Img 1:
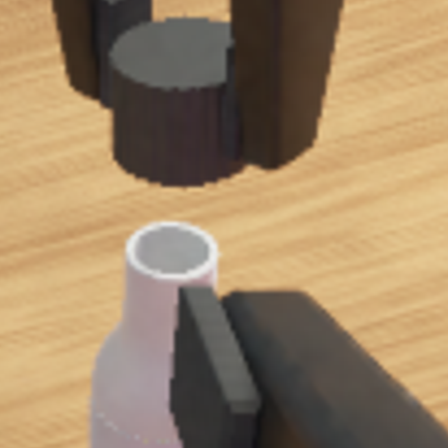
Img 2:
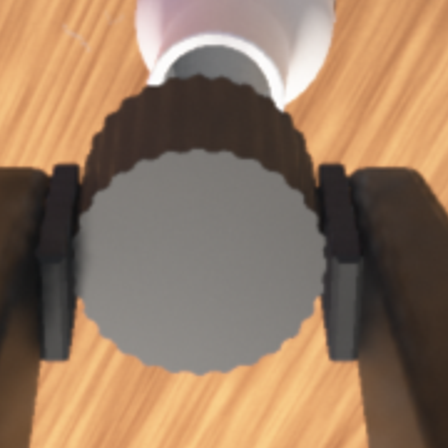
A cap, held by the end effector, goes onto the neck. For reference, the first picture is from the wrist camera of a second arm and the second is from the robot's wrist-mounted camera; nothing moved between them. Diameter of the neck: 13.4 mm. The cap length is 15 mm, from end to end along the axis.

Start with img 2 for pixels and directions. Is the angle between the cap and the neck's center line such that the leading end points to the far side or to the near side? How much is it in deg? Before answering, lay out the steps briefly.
Leading end at (198, 182)
10 mm back along its center line: (198, 234)
If it were straight, that would be at (187, 230)
The difference has a component of 1.8 px to the far side
At about 11.15 px/mm, that's 1.8 / 11.15 = 0.2 mm
Its rear end leans asin(0.2 / 10) = 1° that way, so its leading end points to the near side
Final answer: 1° to the near side

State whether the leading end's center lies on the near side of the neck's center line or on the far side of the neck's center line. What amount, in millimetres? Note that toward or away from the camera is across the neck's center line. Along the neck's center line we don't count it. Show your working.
Img 2: leading end at (198, 182), neck at (215, 98)
Img 1: leading end at (184, 149), neck at (171, 250)
Let g be the gap along the axis, d the offset away from img 2's camera, and s the offset to the right in img 2
s ≈ 0.3 mm
In img 2 it looks 7.3 mm out along the axis: 0.35 g + 0.94 d = 7.3
In img 1 it looks 14.1 mm out along the axis: 0.77 g + 0.41 d + 0.49 s = 14.1
Solving: g = 17.4 mm, d = 1.3 mm
Final answer: 1.3 mm to the far side

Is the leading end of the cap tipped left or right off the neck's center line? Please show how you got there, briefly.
Leading end at (198, 182)
10 mm back along its center line: (198, 234)
If it were straight, that would be at (187, 230)
The difference has a component of 12.0 px right
At about 12.35 px/mm, that's 12.0 / 12.35 = 1.0 mm
Its rear end leans asin(1.0 / 10) = 6° that way, so its leading end points left
Final answer: left
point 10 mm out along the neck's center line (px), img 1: (175, 195)
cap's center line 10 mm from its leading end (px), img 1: (184, 86)
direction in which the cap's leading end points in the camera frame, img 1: [0.11, 0.79, 0.60]
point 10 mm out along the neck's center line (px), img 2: (206, 136)
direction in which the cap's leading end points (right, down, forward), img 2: [0.00, -0.45, 0.89]
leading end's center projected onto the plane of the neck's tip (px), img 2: (215, 112)
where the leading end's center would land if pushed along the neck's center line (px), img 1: (177, 245)

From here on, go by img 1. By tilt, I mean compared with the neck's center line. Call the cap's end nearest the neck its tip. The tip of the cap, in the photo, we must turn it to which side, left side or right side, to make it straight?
left

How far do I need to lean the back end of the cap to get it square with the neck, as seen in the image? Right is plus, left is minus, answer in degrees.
3°

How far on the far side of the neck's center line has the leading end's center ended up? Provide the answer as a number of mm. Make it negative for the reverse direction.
1.1

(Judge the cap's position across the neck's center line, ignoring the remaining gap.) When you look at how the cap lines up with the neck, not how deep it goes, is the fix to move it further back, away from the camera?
No
